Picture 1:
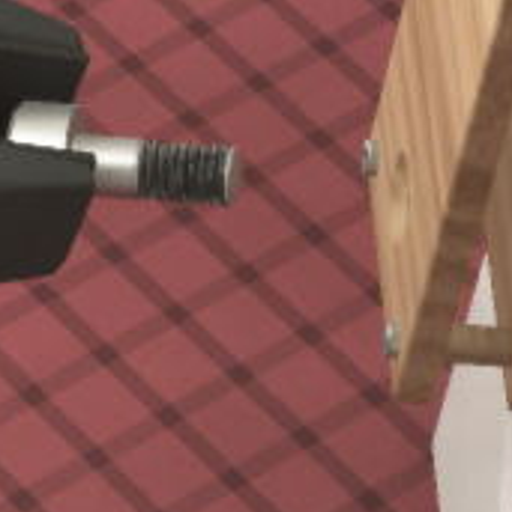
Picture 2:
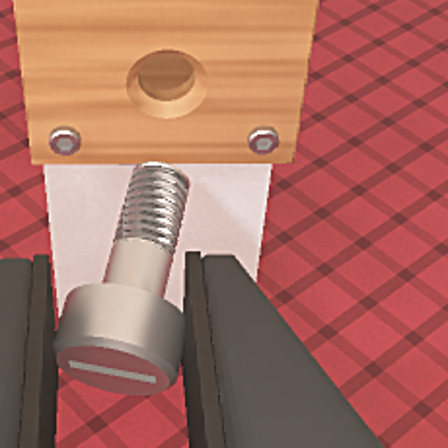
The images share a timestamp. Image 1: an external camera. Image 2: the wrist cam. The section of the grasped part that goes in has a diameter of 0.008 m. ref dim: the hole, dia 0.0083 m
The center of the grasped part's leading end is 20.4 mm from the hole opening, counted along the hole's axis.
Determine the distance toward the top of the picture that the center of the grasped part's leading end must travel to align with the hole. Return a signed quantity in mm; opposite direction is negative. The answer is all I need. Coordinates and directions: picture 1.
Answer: -1.4
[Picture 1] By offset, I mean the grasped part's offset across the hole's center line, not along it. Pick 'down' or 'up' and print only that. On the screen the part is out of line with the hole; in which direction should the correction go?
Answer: down
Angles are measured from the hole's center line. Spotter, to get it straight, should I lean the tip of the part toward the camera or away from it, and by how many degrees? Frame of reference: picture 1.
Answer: Away from the camera, 20°
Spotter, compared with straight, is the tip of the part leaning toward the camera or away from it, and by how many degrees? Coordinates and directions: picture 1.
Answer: Toward the camera, 20°
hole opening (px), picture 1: (399, 198)
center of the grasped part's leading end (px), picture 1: (235, 176)
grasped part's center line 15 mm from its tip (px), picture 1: (116, 167)
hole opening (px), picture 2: (167, 85)
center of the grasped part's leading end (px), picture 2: (161, 178)
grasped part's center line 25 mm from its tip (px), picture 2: (118, 349)
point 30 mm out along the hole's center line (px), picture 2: (177, 231)
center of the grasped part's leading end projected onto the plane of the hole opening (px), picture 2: (156, 83)
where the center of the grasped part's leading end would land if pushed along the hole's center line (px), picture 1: (398, 187)
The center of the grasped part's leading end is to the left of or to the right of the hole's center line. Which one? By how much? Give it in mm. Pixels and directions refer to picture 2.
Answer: left, 1.6 mm
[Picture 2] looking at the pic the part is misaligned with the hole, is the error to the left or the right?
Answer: to the left
